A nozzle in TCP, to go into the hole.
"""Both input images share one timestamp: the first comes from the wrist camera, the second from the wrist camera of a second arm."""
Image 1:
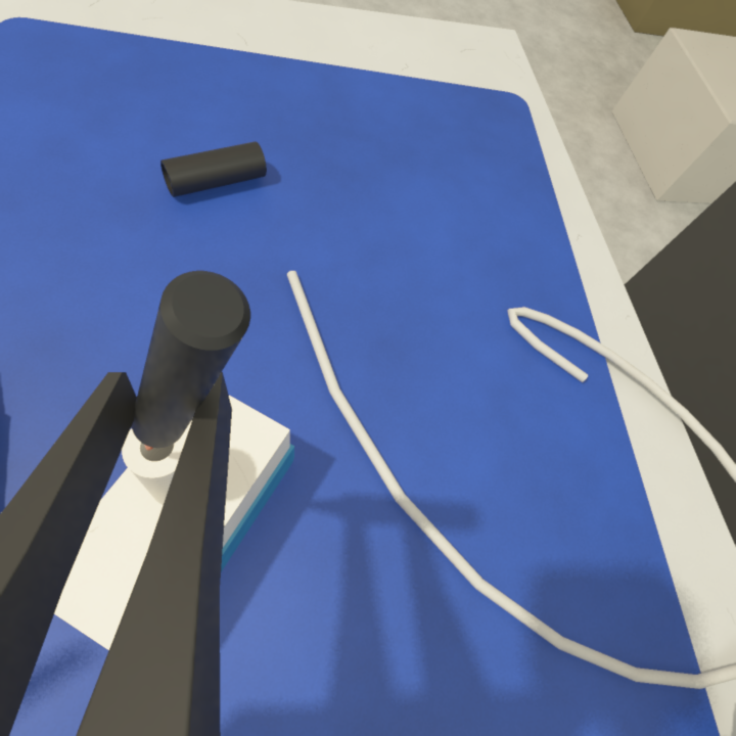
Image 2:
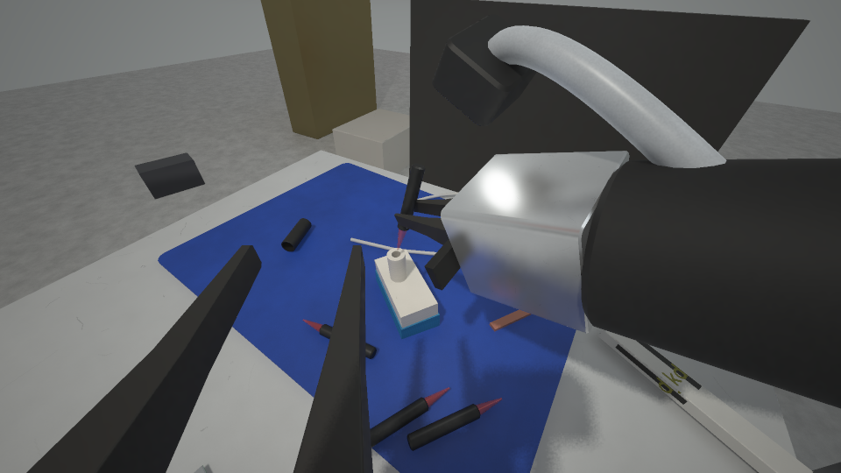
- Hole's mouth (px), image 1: (157, 445)
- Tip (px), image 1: (148, 447)
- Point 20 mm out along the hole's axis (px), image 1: (134, 408)
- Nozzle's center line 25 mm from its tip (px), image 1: (162, 415)
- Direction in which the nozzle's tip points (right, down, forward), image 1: [-0.44, 0.34, 0.83]
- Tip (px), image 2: (397, 249)
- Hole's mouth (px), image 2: (396, 254)
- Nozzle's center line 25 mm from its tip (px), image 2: (404, 221)
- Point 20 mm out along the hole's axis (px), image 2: (393, 234)
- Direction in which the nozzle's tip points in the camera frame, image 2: [-0.24, 0.83, 0.51]
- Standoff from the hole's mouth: 6.1 mm
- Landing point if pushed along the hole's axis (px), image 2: (398, 255)
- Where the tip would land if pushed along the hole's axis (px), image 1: (155, 456)
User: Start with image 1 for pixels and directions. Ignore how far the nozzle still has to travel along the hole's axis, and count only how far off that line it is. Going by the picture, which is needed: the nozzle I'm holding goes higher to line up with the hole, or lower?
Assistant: higher
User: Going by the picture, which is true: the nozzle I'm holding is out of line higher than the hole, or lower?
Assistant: lower
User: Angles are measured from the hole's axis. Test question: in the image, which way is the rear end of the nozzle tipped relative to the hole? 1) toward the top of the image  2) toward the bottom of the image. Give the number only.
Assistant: 2
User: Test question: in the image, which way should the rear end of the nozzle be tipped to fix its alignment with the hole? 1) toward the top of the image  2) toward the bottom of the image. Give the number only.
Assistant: 1
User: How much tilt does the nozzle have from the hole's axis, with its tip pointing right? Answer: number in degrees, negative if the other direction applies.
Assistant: -18
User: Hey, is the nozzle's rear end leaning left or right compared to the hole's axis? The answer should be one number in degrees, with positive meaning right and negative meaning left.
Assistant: 18
